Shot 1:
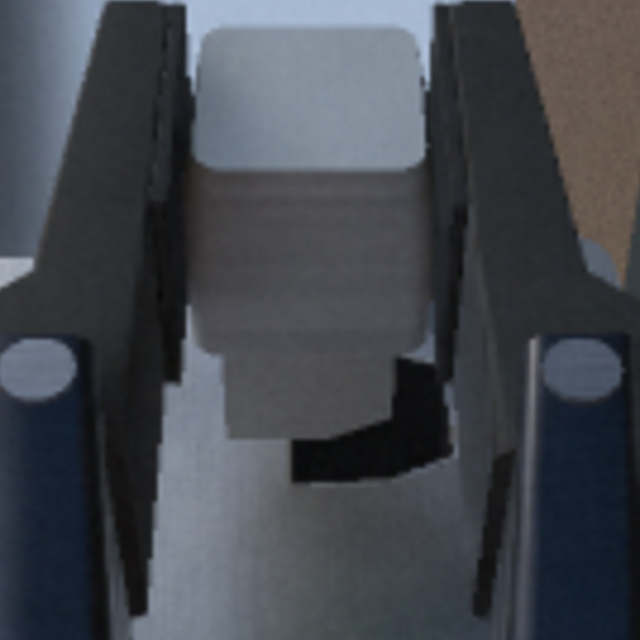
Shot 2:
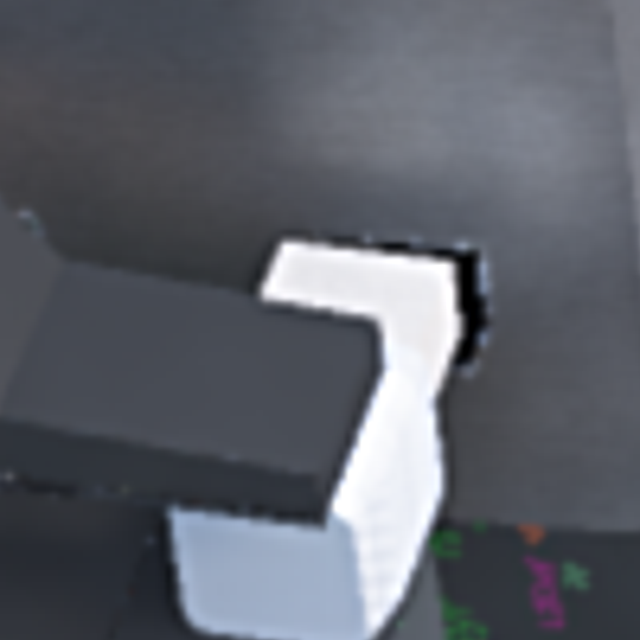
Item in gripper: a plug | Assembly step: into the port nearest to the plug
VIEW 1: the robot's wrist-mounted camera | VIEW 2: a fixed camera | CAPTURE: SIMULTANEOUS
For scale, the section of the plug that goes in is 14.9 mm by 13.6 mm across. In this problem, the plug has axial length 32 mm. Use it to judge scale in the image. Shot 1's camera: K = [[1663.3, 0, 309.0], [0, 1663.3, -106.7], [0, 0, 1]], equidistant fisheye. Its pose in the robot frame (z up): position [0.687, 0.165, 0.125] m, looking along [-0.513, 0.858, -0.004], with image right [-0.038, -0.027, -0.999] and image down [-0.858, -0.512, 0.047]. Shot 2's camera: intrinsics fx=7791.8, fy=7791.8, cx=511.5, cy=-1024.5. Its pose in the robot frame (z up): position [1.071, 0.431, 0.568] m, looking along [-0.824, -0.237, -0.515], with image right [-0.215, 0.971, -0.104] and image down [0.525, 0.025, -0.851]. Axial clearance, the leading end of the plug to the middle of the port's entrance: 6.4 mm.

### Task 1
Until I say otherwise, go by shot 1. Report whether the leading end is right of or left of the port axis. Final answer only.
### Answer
left

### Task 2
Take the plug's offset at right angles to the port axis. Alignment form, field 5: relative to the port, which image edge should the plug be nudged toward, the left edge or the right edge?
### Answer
Right edge

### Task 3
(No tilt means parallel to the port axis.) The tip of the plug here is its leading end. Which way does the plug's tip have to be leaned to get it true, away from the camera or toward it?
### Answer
Toward

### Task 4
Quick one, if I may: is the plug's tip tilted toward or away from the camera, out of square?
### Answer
Away
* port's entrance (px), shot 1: [369, 414]
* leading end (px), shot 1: [309, 372]
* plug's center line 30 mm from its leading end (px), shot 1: [309, 111]
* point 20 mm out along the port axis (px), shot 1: [365, 251]
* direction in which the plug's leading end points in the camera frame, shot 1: [0.00, 0.83, 0.56]
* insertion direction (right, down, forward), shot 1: [0.04, 0.86, 0.51]
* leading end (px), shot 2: [375, 309]
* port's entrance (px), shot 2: [402, 304]
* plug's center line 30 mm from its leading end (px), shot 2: [274, 557]
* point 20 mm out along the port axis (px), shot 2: [349, 461]
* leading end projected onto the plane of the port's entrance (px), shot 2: [391, 260]
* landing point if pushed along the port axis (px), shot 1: [312, 420]

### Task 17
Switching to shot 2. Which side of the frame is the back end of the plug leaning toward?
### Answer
Left

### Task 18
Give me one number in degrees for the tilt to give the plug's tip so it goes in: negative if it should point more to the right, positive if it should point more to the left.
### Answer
+2°
